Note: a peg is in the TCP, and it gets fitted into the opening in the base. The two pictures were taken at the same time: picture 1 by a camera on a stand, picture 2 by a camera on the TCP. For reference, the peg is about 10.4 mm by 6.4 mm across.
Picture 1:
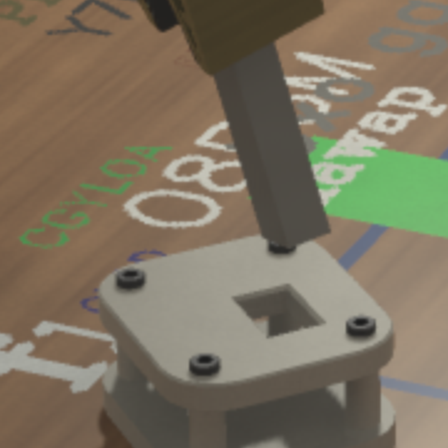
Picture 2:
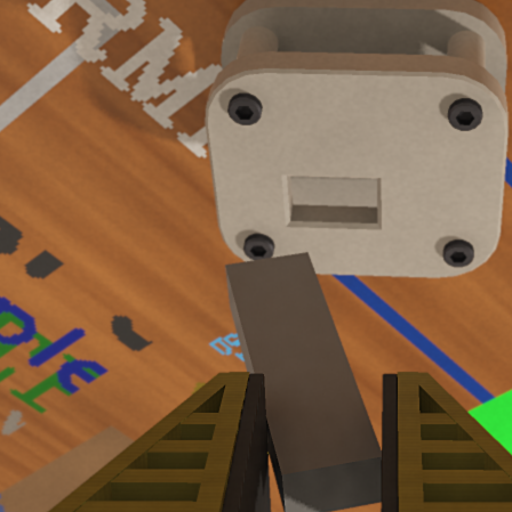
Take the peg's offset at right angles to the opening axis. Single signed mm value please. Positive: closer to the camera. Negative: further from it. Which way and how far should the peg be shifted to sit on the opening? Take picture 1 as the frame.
-6.2
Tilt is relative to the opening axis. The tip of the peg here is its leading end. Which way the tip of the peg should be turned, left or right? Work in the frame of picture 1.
It should be turned to the left.
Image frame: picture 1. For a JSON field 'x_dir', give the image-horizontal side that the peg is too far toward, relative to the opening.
right
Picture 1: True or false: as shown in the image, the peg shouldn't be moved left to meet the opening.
False
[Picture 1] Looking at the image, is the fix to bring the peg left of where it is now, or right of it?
The fix is to bring it left.
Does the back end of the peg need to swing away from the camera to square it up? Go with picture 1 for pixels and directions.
No
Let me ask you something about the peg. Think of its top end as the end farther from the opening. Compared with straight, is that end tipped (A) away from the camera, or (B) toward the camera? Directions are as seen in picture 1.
A
